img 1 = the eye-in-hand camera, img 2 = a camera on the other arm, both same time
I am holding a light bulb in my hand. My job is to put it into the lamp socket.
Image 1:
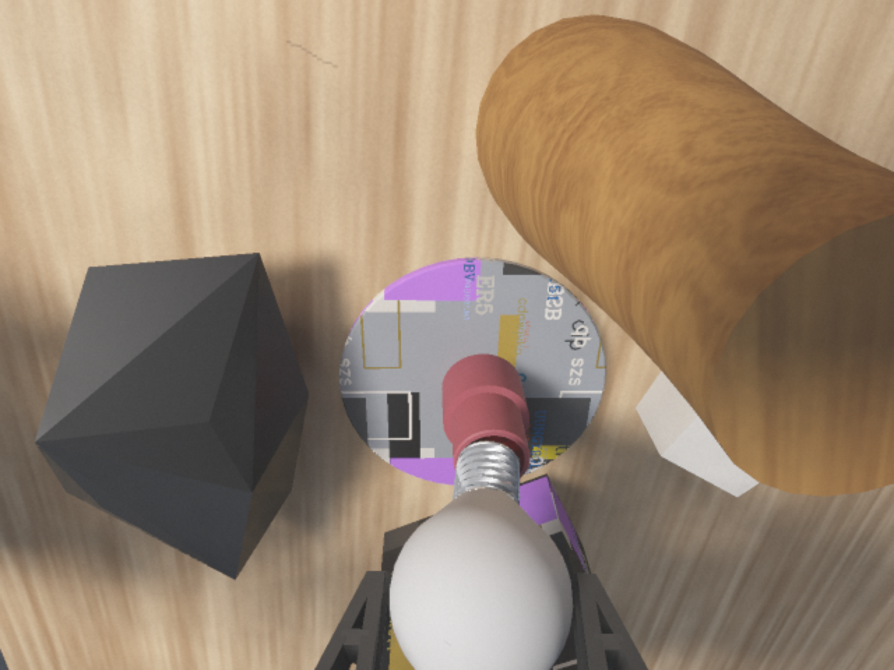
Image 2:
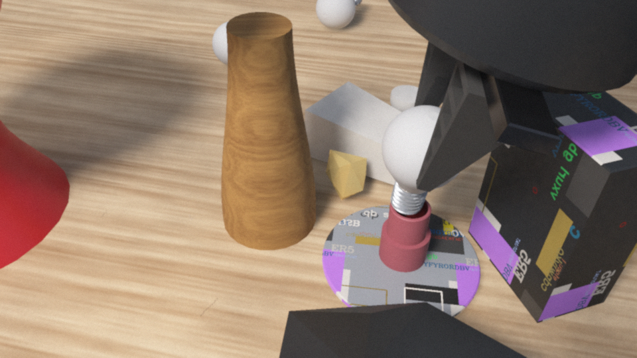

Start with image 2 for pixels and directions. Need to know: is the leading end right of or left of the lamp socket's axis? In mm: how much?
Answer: 2.1 mm left
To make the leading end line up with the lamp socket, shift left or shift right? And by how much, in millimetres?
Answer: 2.1 mm right
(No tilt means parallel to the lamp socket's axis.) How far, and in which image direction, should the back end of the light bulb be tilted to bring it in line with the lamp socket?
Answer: 6° to the left
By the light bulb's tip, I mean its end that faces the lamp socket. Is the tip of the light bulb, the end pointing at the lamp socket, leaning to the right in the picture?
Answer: No
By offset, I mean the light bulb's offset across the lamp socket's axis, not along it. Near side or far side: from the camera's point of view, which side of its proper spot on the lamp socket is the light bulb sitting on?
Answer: Near side
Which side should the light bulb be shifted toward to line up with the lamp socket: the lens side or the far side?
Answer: the far side
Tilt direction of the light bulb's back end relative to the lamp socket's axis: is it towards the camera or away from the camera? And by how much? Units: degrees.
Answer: 7° towards
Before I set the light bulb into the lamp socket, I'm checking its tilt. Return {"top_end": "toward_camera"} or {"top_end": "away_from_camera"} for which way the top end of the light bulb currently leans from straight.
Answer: {"top_end": "toward_camera"}
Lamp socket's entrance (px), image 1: (492, 461)
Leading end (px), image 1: (488, 462)
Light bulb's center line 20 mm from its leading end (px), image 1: (483, 537)
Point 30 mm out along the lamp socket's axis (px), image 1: (507, 570)
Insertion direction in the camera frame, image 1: [-0.03, -0.48, 0.88]
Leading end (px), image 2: (406, 202)
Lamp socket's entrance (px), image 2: (410, 206)
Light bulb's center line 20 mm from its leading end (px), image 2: (416, 170)
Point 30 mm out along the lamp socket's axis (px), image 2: (420, 150)
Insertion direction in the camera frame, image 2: [-0.02, 0.76, 0.65]
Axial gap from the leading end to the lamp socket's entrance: 3.0 mm
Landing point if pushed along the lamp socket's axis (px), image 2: (405, 207)
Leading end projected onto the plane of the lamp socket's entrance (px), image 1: (487, 453)
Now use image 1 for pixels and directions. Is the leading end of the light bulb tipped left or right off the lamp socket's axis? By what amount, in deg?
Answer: 8° right
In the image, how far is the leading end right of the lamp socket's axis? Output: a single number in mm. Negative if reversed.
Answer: -0.9
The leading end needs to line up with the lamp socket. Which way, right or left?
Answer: Right
